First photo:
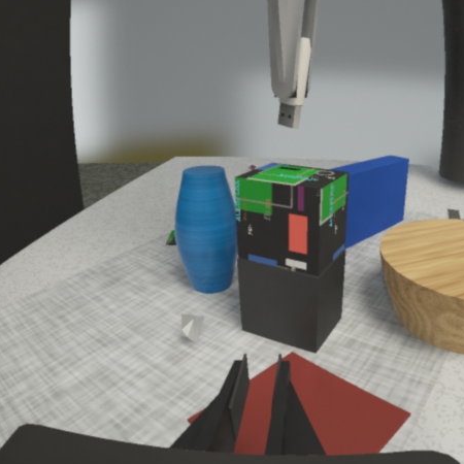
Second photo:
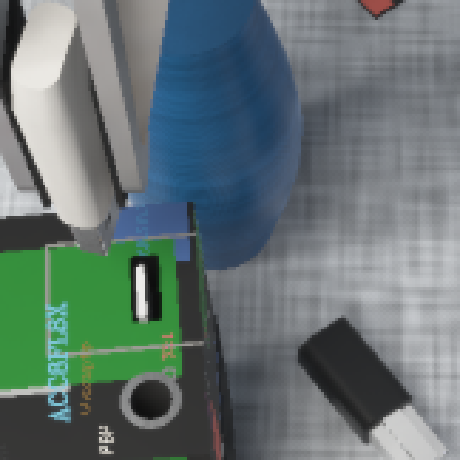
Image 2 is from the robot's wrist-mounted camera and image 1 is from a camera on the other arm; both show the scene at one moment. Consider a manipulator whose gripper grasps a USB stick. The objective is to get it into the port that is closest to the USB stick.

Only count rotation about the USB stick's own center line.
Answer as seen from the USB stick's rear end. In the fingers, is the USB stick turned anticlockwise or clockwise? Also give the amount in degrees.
clockwise, 14°
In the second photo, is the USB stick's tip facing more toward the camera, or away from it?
away
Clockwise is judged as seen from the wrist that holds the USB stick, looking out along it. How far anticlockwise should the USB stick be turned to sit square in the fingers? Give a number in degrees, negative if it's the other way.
14
